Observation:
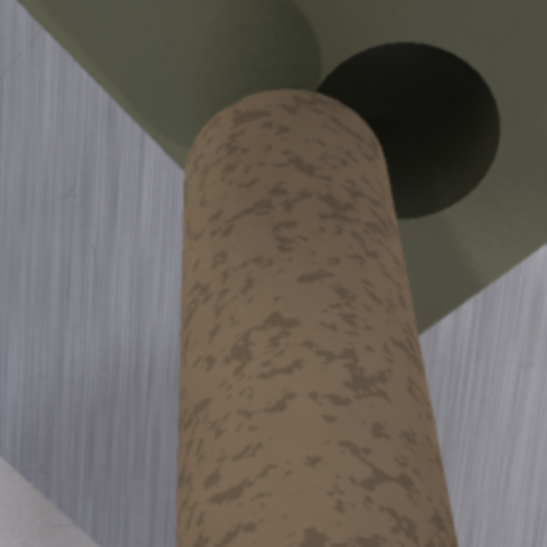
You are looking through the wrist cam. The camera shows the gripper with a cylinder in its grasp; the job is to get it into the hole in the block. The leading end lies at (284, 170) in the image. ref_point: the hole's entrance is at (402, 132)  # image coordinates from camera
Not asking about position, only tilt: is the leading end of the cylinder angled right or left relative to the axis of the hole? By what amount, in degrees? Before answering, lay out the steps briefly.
Leading end at (284, 170)
30 mm back along its center line: (300, 364)
If it were straight, that would be at (290, 364)
The difference has a component of 10.3 px right
At about 14.24 px/mm, that's 10.3 / 14.24 = 0.7 mm
Its back end leans asin(0.7 / 30) = 1° that way, so its leading end points left
Answer: 1 degree left
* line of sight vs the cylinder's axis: 27 degrees
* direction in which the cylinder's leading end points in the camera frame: [-0.06, -0.39, 0.92]
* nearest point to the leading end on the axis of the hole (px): (408, 168)
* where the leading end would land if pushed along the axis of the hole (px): (283, 134)
